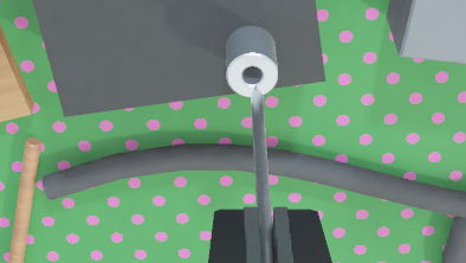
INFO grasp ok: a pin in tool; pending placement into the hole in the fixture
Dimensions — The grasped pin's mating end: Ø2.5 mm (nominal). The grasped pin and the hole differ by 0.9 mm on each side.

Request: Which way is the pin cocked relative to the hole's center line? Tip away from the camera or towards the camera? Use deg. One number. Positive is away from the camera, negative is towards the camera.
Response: 0

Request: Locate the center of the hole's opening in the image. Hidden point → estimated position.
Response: (252, 76)

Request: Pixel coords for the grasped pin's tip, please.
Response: (256, 86)

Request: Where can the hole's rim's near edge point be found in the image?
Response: (251, 67)

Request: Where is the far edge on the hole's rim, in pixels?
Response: (252, 85)

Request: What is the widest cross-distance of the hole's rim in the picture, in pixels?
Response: 21 px

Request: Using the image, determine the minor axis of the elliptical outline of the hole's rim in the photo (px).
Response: 18 px

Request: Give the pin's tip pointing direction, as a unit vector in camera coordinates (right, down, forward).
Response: [0.00, -0.47, 0.88]

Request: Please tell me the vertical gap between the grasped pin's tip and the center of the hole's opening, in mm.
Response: 4 mm

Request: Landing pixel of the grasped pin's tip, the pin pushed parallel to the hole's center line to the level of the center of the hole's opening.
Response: (255, 76)

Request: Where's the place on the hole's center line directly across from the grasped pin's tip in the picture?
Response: (252, 87)
